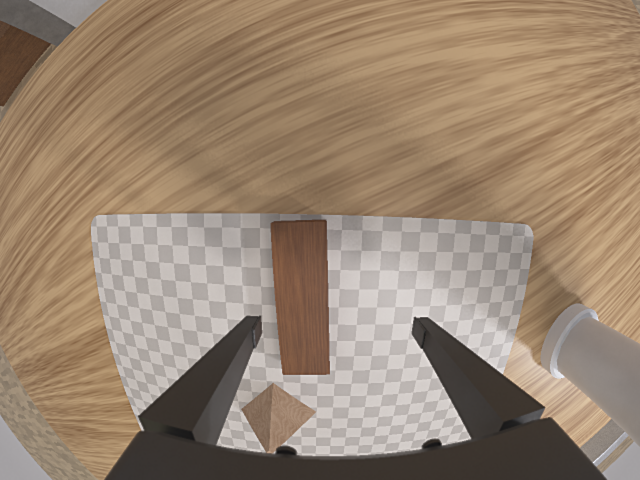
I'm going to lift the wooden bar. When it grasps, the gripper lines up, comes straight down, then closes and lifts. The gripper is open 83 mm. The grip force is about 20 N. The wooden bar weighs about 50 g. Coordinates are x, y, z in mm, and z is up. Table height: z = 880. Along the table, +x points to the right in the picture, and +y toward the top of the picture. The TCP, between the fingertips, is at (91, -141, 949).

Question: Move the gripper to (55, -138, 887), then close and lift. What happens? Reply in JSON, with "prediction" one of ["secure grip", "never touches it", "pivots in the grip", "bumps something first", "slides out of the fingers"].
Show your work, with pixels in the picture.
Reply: Open fingertips: (232, 282) and (340, 286)
Their height above the table: 7 mm
Way in: clear.
The fingers overlap it by 11 mm from their tips.
Width at the pads: 39 mm
Once gripped, the pads press on it about 5° from head-on.
Weight: about 50 g
Center of mass: (302, 302), 13 mm horizontally from the middle of where it's gripped
The pads can hold that.
Answer: {"prediction": "secure grip"}

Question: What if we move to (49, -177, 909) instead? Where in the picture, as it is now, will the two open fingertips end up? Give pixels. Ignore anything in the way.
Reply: (221, 341) and (333, 347)

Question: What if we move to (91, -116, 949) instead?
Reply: (259, 280) and (417, 282)
